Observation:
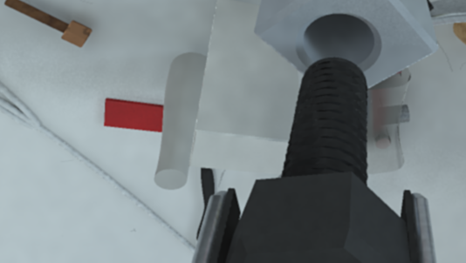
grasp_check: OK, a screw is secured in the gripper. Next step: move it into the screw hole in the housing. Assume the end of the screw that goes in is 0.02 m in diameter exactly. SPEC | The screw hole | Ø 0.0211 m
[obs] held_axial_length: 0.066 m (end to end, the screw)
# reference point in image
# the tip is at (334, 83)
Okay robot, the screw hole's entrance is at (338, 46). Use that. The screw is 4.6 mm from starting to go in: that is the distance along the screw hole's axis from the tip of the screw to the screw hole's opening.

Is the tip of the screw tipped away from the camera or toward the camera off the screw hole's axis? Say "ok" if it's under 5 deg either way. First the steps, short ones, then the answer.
Tip at (334, 83)
50 mm back along its center line: (319, 222)
If it were straight, that would be at (332, 246)
The difference has a component of 20.0 px toward the camera
At about 2.37 px/mm, that's 20.0 / 2.37 = 8.4 mm
Its rear end leans asin(8.4 / 50) = 10° that way, so its tip points away from the camera
Answer: away
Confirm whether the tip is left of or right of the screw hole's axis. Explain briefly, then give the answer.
Tip at (334, 83), screw hole at (338, 46)
Gap along the axis ≈ 4.6 mm
Pushed straight in, it lands at (334, 73)
Its miss has a component of 3.5 px left
Scale that way ≈ 3.35 px/mm
Offset = 3.5 / 3.35 = 1.0 mm
Answer: left
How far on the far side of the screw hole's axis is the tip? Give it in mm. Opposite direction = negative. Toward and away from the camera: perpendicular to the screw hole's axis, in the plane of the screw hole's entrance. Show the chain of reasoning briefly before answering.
Tip at (334, 83), screw hole at (338, 46)
Gap along the axis ≈ 4.6 mm
Pushed straight in, it lands at (334, 73)
Its miss has a component of 26.3 px away from the camera
Scale that way ≈ 2.5 px/mm
Offset = 26.3 / 2.5 = 10.5 mm
Answer: 10.5
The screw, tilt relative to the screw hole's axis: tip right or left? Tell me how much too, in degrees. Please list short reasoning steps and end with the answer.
Tip at (334, 83)
50 mm back along its center line: (319, 222)
If it were straight, that would be at (332, 246)
The difference has a component of 12.3 px left
At about 4.77 px/mm, that's 12.3 / 4.77 = 2.6 mm
Its rear end leans asin(2.6 / 50) = 3° that way, so its tip points right
Answer: 3 deg right
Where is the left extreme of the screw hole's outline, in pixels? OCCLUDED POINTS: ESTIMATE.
(302, 46)
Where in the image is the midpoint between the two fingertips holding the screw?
(320, 200)
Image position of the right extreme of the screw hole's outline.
(374, 47)
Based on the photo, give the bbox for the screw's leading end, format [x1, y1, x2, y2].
[304, 57, 364, 107]
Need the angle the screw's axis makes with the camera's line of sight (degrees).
35
